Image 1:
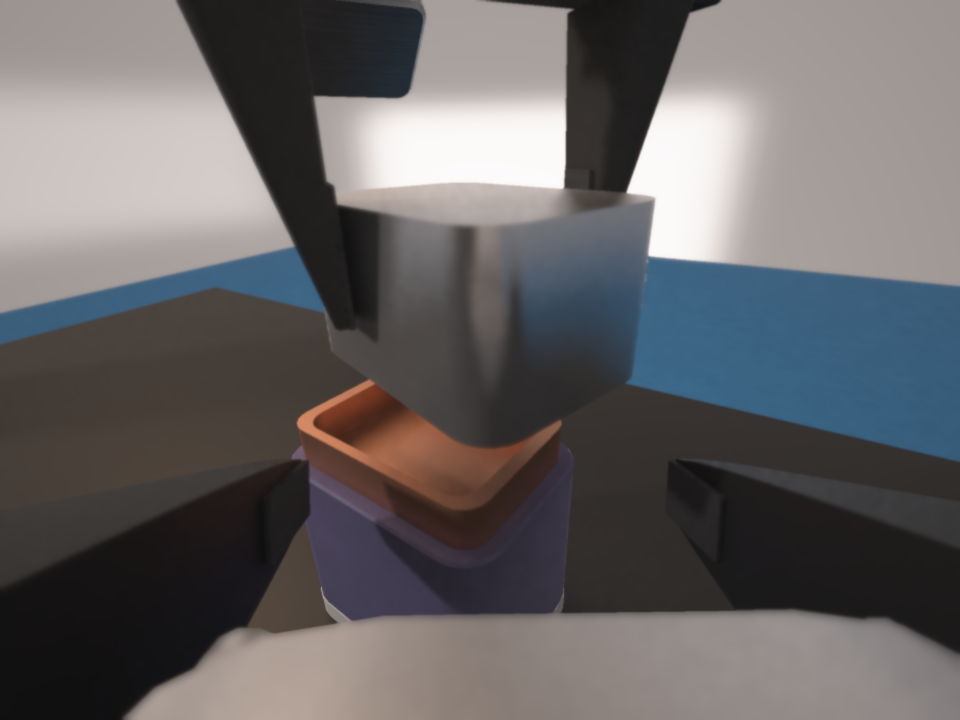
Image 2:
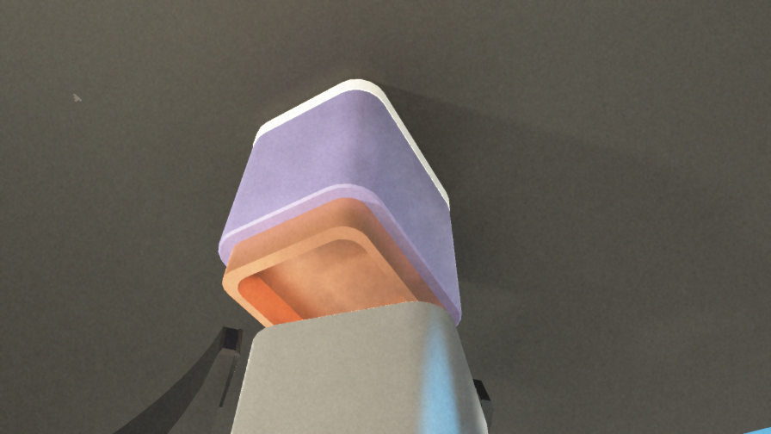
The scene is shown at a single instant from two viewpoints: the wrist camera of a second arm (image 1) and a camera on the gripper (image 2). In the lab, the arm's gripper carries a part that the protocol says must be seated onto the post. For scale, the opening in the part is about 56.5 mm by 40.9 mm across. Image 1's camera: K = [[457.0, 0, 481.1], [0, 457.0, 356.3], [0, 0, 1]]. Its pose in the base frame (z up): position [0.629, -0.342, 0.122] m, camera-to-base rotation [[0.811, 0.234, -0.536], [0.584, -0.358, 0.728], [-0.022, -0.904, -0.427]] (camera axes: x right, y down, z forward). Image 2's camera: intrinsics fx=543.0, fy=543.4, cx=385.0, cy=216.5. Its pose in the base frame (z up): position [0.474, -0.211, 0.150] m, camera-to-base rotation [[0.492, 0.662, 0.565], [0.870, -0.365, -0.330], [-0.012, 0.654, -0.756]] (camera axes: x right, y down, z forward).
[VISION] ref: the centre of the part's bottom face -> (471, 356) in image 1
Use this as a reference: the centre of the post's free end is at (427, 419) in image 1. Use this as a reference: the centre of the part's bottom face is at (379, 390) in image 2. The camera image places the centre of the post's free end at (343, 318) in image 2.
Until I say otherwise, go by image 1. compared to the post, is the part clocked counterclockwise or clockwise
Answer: clockwise

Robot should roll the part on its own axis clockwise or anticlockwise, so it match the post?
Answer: anticlockwise

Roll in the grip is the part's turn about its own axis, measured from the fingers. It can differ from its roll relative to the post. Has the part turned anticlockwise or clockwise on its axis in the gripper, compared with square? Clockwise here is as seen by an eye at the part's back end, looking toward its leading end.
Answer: Anticlockwise

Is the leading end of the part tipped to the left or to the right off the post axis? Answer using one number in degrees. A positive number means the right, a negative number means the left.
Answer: 0

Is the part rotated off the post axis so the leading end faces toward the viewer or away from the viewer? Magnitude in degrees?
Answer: 0°

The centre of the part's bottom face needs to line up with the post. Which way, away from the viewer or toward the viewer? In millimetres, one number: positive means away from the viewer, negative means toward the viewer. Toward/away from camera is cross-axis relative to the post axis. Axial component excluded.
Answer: 2

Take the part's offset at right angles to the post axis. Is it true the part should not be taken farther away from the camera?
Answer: No

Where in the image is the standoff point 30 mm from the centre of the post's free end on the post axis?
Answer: (417, 299)

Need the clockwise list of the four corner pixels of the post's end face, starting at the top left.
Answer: (286, 422), (403, 361), (570, 417), (470, 519)

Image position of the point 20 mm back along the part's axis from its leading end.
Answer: (468, 267)

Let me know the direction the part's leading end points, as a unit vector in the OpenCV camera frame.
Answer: [0.02, 0.90, 0.43]

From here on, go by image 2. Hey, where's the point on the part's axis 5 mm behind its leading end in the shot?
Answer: (379, 409)

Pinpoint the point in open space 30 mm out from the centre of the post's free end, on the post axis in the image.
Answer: (333, 430)

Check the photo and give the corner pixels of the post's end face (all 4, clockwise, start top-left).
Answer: (211, 279), (352, 218), (459, 353), (337, 390)

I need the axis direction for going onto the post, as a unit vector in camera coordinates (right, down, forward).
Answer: [0.01, -0.65, 0.76]

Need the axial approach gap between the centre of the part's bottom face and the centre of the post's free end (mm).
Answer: 17 mm

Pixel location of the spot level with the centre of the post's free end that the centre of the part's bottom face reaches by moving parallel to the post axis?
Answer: (381, 332)

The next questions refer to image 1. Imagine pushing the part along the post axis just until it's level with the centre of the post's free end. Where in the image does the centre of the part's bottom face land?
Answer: (473, 421)

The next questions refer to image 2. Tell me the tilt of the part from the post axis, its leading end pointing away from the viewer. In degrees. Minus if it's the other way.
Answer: 0
